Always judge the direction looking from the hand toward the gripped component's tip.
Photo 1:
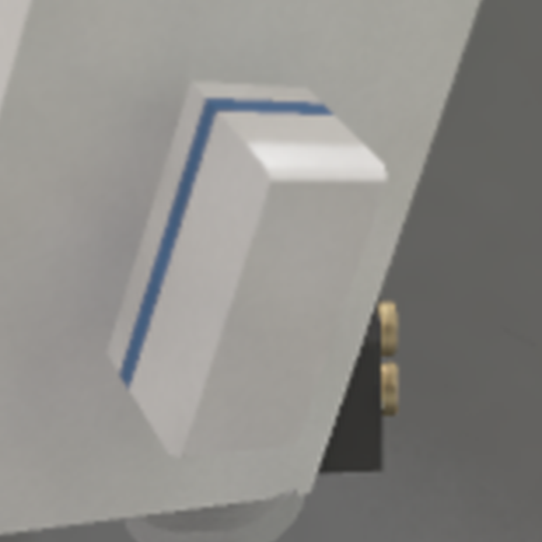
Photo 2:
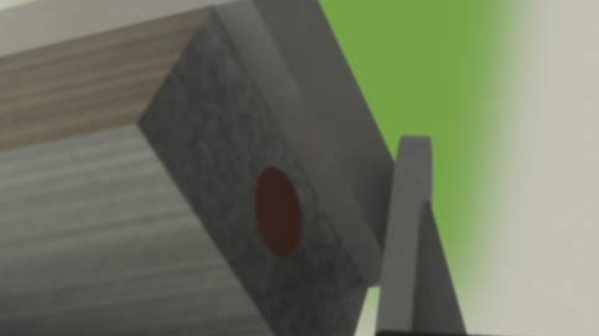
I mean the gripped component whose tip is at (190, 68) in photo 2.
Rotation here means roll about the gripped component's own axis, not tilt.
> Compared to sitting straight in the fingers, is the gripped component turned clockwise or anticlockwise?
anticlockwise
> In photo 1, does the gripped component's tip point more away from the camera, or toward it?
toward
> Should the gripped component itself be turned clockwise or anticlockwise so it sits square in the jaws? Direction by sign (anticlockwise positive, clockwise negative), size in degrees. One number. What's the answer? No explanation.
-19
